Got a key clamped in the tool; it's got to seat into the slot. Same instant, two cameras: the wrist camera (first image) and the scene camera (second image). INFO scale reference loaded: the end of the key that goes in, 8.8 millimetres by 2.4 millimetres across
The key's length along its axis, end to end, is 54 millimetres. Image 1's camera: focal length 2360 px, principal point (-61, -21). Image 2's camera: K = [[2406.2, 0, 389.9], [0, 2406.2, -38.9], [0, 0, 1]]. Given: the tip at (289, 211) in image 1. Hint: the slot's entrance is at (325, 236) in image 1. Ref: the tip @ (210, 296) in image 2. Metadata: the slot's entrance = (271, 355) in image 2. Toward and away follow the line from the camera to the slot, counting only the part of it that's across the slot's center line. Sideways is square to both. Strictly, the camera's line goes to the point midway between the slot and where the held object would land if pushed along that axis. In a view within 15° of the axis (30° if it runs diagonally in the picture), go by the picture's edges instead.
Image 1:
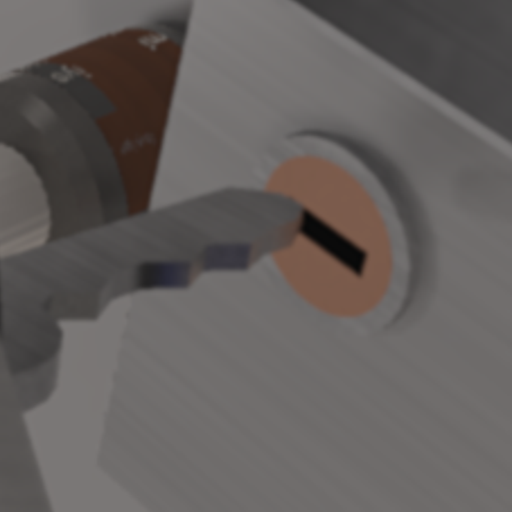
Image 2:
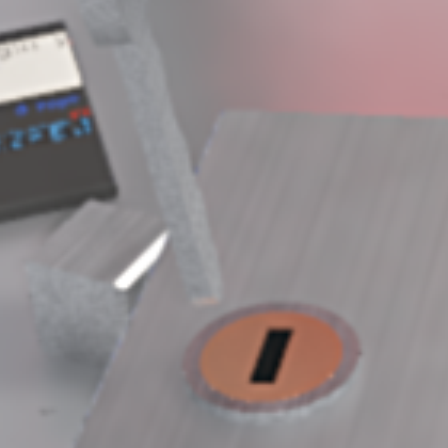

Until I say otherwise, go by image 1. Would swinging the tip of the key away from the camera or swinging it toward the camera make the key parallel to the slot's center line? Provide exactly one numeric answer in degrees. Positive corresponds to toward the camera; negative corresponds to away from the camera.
6
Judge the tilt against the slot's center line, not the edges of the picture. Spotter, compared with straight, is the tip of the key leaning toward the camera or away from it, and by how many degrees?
Away from the camera, 6°
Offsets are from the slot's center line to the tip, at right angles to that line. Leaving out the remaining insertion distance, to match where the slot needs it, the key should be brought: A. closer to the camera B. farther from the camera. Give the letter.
B
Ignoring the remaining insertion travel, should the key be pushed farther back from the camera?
Yes.
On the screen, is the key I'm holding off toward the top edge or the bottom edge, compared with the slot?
top
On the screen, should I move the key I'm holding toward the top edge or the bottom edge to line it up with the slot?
bottom
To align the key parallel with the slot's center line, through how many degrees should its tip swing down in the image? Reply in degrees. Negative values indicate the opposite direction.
-5
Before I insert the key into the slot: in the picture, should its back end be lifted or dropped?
Dropped
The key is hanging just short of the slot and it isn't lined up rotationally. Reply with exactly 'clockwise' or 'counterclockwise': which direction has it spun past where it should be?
counterclockwise
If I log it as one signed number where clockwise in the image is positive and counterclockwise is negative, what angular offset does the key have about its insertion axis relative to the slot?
-11°
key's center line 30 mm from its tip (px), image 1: (34, 295)
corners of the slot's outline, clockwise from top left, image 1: (290, 195), (368, 252), (361, 278), (283, 221)
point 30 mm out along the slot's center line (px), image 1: (76, 360)
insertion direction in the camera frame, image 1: [0.76, -0.26, 0.60]
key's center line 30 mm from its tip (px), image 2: (137, 47)
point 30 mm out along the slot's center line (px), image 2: (241, 109)
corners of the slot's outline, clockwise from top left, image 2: (268, 327), (294, 329), (274, 384), (247, 383)
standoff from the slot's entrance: 7 mm
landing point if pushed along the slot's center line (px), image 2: (217, 350)
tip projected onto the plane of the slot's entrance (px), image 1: (343, 185)
